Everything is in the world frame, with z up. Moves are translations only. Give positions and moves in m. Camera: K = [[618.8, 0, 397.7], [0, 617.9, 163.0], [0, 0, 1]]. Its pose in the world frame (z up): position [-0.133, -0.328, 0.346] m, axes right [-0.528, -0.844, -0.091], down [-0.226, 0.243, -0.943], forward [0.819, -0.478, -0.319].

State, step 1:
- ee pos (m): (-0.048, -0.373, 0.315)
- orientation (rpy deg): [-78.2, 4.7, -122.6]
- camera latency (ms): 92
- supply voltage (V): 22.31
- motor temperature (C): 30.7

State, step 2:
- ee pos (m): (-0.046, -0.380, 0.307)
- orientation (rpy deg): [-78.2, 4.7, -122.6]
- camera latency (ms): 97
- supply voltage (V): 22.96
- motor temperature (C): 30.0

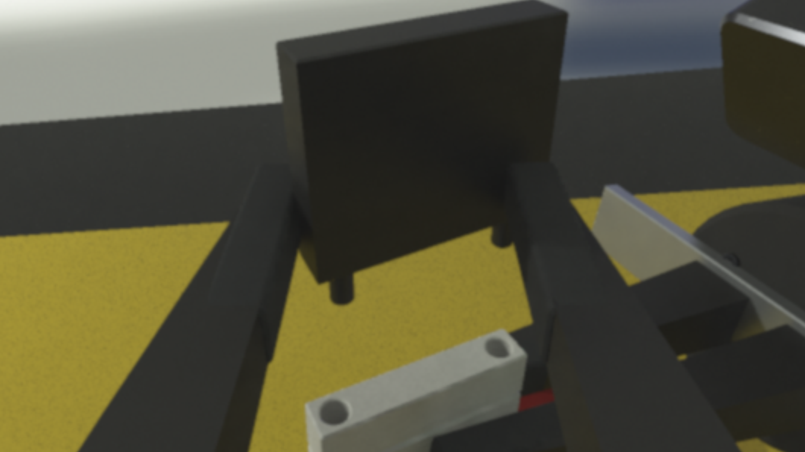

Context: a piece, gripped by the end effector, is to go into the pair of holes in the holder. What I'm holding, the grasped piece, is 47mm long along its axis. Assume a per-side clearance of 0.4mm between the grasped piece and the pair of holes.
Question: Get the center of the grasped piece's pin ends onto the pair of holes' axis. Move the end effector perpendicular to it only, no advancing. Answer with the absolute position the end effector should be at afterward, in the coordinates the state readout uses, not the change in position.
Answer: (-0.055, -0.373, 0.305)

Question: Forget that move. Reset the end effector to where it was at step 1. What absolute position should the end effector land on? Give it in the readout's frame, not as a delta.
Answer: (-0.048, -0.373, 0.315)
